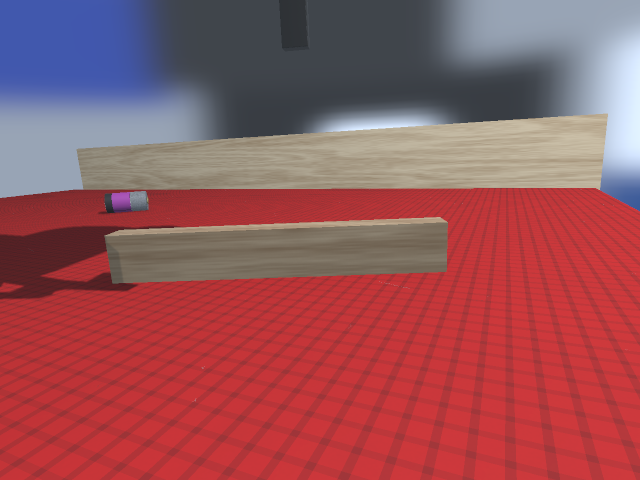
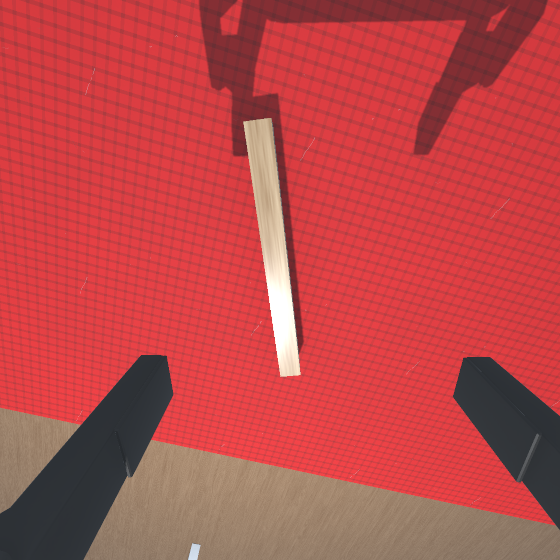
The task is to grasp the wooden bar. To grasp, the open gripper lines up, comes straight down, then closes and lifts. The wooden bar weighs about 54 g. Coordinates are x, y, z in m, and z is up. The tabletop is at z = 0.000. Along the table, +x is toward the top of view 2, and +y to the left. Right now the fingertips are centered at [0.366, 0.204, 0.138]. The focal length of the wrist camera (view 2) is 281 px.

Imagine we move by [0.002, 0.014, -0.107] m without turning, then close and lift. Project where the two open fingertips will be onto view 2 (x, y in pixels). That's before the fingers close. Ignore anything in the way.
[207, 271] and [351, 271]

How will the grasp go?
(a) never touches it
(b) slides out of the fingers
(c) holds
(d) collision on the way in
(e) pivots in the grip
a
